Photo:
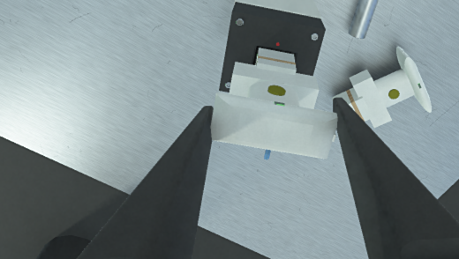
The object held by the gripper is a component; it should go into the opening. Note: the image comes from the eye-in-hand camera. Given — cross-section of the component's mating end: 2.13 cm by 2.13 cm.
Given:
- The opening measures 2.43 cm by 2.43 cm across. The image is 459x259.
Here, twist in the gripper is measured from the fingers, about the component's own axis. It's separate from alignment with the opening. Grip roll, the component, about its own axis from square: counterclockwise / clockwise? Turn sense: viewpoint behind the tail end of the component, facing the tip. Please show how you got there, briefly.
Across its tip, its midline runs from (256, 63) to (288, 69)
Square in the fingers, that would run from (256, 67) to (289, 65)
So it's rolled about 15° clockwise
Answer: clockwise

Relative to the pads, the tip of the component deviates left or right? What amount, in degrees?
0°

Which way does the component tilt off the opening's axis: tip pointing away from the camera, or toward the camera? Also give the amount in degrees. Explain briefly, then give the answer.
Tip at (272, 66)
50 mm back along its center line: (273, 107)
If it were straight, that would be at (273, 107)
The difference has a component of 0.3 px toward the camera
At about 1.79 px/mm, that's 0.3 / 1.79 = 0.2 mm
Its tail end leans asin(0.2 / 50) = 0° that way
Answer: 0°

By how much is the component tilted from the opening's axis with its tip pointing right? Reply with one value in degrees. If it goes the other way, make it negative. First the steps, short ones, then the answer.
Tip at (272, 66)
50 mm back along its center line: (273, 107)
If it were straight, that would be at (273, 107)
The difference has a component of 0.1 px left
At about 2.05 px/mm, that's 0.1 / 2.05 = 0.0 mm
Its tail end leans asin(0.0 / 50) = 0° that way
Answer: 0

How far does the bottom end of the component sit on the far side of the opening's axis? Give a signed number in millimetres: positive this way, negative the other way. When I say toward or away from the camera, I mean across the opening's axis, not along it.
-1.2

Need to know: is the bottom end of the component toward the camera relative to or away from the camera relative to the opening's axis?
toward

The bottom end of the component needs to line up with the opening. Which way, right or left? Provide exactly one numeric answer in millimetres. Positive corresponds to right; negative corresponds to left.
-0.3

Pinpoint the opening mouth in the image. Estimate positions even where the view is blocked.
(272, 68)

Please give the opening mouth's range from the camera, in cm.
22.8 cm

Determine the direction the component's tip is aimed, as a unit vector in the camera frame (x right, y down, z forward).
[-0.01, -0.39, 0.92]

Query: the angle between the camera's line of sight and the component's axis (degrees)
23

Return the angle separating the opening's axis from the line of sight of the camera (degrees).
24

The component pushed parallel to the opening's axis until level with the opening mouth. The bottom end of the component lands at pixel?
(272, 66)
